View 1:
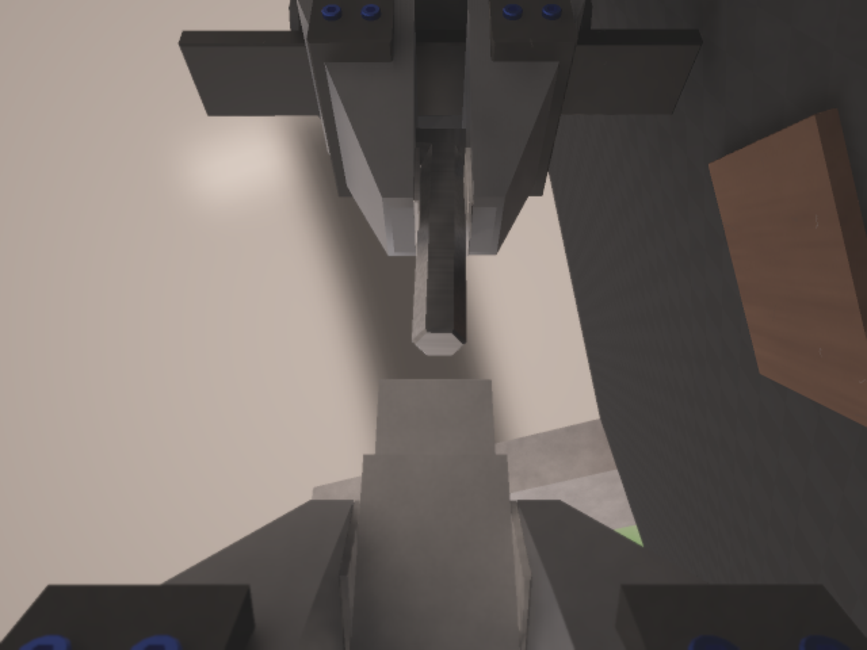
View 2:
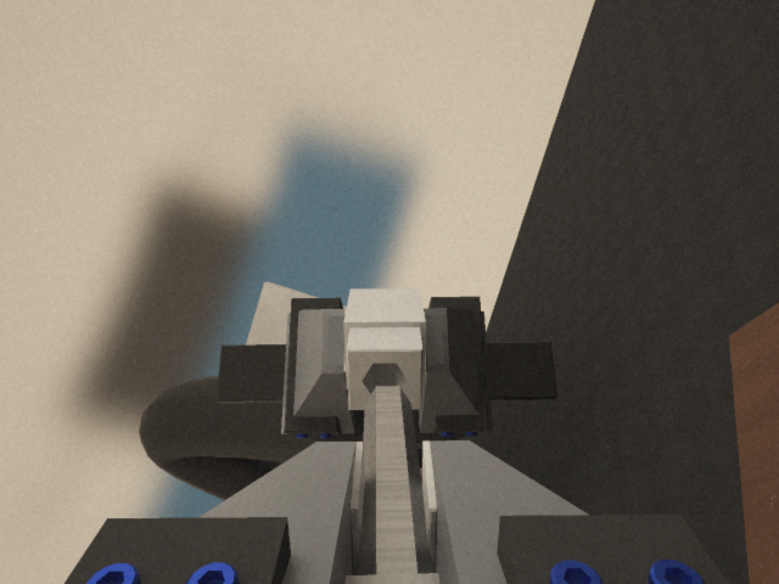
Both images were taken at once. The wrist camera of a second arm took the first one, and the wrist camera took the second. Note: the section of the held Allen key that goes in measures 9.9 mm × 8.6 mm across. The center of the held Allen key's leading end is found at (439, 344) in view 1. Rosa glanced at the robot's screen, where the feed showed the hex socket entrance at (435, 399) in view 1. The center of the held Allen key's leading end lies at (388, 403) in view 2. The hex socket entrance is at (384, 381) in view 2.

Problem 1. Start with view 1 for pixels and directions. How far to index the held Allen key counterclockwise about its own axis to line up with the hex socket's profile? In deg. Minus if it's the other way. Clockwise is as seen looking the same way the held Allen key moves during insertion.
0
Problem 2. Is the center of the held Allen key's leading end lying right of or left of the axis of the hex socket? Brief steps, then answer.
Tip at (439, 344), hex socket at (435, 399)
Gap along the axis ≈ 11.0 mm
Pushed straight in, it lands at (439, 401)
Its miss has a component of 4.3 px right
Scale that way ≈ 5.93 px/mm
Offset = 4.3 / 5.93 = 0.7 mm
So: right
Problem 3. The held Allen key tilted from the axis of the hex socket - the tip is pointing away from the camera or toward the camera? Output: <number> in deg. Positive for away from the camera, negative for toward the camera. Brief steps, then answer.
Tip at (439, 344)
50 mm back along its center line: (443, 159)
If it were straight, that would be at (438, 149)
The difference has a component of 9.8 px away from the camera
At about 3.43 px/mm, that's 9.8 / 3.43 = 2.9 mm
Its back end leans asin(2.9 / 50) = 3° that way, so its tip points toward the camera
So: -3
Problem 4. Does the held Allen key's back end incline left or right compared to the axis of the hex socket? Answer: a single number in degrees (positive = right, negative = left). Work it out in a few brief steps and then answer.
Tip at (439, 344)
50 mm back along its center line: (443, 159)
If it were straight, that would be at (438, 149)
The difference has a component of 4.8 px right
At about 4.45 px/mm, that's 4.8 / 4.45 = 1.1 mm
Its back end leans asin(1.1 / 50) = 1° that way, so its tip points left
So: +1
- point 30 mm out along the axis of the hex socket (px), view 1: (435, 257)
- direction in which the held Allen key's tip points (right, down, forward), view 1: [-0.02, 0.82, -0.57]
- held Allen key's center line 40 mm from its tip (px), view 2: (394, 540)
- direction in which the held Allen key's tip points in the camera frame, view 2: [-0.03, -0.29, 0.96]
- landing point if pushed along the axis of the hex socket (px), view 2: (387, 377)
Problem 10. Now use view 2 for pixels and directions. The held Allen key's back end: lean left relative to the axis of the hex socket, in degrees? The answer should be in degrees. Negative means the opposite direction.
-1
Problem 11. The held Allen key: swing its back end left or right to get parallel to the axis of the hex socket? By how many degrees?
left, 1 degree
